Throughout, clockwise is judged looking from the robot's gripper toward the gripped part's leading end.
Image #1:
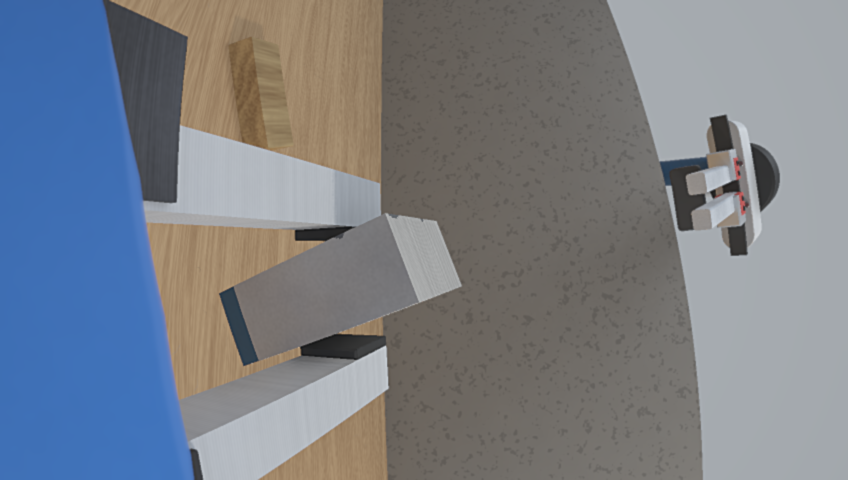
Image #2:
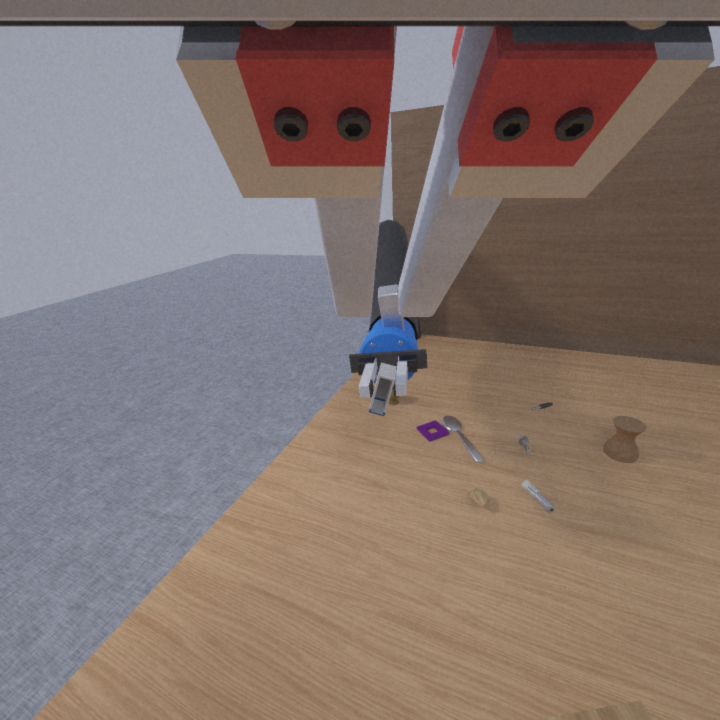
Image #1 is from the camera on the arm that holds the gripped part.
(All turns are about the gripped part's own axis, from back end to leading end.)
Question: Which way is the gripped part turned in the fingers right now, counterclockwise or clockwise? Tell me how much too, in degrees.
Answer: counterclockwise, 20 degrees

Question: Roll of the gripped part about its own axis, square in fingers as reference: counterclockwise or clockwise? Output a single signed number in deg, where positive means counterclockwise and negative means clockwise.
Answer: 20
